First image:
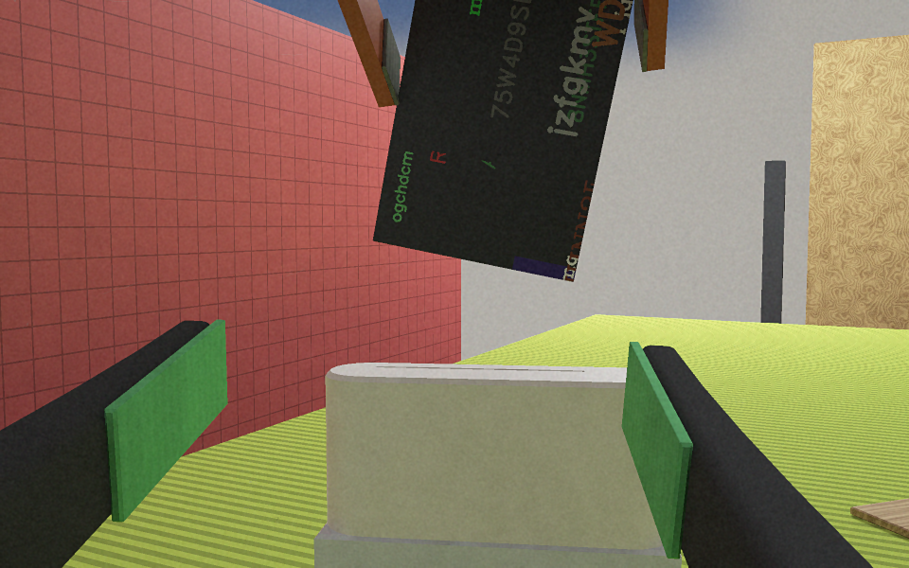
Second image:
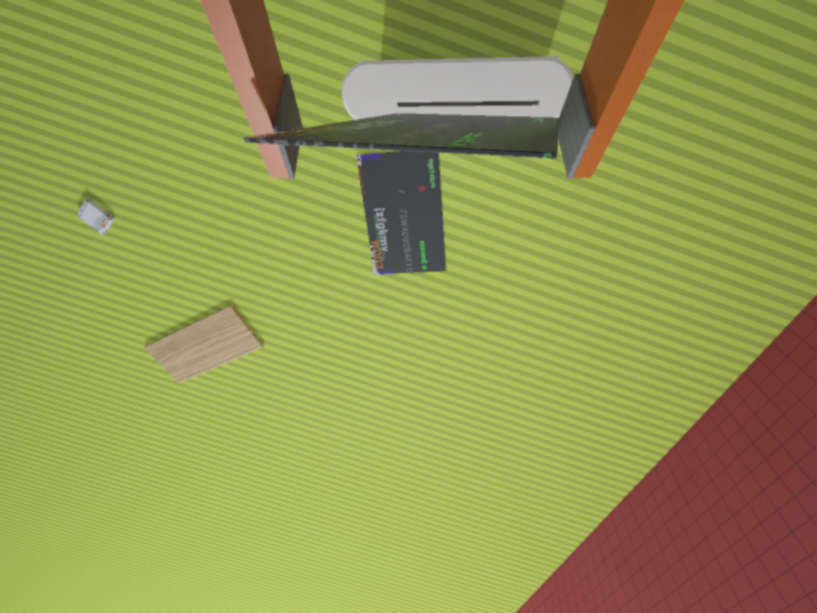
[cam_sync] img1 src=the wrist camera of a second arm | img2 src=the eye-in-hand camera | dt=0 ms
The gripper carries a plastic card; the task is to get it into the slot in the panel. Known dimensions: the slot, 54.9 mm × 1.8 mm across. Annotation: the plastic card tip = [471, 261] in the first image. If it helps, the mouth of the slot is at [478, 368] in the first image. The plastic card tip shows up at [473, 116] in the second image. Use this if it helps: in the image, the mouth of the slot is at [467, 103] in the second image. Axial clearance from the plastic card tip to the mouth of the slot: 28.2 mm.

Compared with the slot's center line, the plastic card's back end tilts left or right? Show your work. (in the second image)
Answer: Tip at [473, 116]
50 mm back along its center line: [437, 128]
If it were straight, that would be at [478, 138]
The difference has a component of 41.9 px left
At about 4.3 px/mm, that's 41.9 / 4.3 = 9.7 mm
Its back end leans asin(9.7 / 50) = 11° that way, so its tip points right
Answer: Left
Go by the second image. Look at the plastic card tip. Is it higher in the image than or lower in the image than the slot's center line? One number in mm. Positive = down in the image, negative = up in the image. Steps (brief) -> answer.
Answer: Tip at [473, 116], slot at [467, 103]
Gap along the axis ≈ 28.2 mm
Pushed straight in, it lands at [472, 108]
Its miss has a component of 5.0 px down in the image
Scale that way ≈ 2.83 px/mm
Offset = 5.0 / 2.83 = 1.8 mm
Answer: 1.8
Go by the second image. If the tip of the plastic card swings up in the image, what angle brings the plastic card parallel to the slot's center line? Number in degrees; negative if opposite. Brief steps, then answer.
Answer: Tip at [473, 116]
50 mm back along its center line: [437, 128]
If it were straight, that would be at [478, 138]
The difference has a component of 8.7 px up in the image
At about 4.58 px/mm, that's 8.7 / 4.58 = 1.9 mm
Its back end leans asin(1.9 / 50) = 2° that way, so its tip points down in the image
Answer: 2
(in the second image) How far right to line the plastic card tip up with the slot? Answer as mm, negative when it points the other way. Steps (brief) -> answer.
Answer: Tip at [473, 116], slot at [467, 103]
Gap along the axis ≈ 28.2 mm
Pushed straight in, it lands at [472, 108]
Its miss has a component of 5.3 px right
Scale that way ≈ 2.58 px/mm
Offset = 5.3 / 2.58 = 2.1 mm
Answer: -2.1
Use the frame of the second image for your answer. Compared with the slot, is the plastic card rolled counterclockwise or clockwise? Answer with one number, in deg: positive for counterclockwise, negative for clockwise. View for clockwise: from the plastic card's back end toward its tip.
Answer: -1
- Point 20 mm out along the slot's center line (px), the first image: [478, 292]
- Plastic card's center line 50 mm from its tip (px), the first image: [508, 68]
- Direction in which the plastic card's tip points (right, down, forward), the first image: [-0.19, 0.97, 0.14]
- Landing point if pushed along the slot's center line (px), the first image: [471, 367]
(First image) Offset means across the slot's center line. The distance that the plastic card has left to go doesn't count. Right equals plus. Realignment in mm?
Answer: 1.8 mm
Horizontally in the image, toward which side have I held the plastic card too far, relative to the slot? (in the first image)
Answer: The left.
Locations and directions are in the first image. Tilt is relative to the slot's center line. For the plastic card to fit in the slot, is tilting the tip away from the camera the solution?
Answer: No
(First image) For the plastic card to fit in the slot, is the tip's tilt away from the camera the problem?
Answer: Yes
